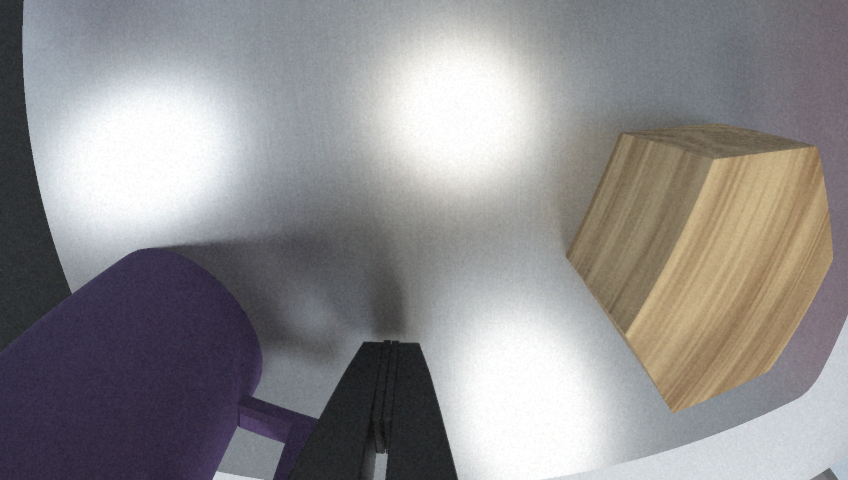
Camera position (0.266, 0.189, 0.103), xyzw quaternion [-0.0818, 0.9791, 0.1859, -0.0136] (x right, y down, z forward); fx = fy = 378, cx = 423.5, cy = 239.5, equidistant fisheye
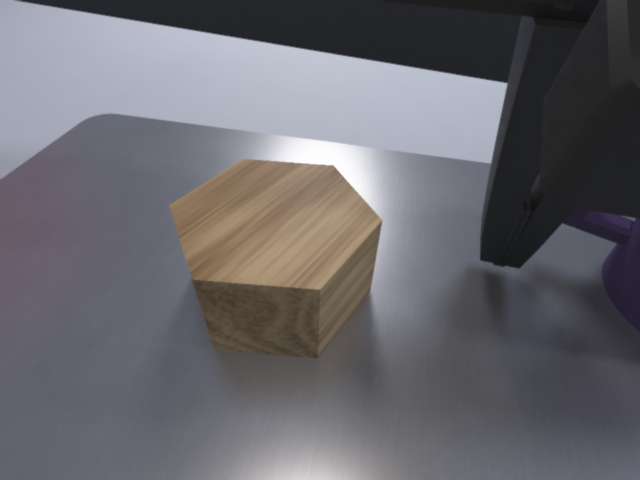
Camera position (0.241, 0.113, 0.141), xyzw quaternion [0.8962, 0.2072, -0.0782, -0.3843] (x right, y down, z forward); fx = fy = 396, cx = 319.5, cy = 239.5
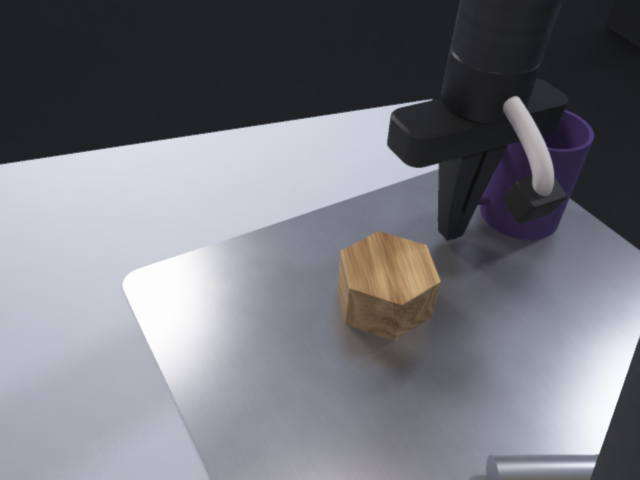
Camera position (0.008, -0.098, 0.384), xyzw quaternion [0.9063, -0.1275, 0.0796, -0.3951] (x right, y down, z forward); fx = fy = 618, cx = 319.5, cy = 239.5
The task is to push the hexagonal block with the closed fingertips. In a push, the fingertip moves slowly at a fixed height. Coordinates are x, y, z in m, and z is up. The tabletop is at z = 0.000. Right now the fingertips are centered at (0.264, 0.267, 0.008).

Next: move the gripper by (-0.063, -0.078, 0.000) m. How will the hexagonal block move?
It slides, and turns clockwise by about 35° (seen from above).

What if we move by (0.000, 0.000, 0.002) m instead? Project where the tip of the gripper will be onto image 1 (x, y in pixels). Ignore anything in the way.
(392, 361)
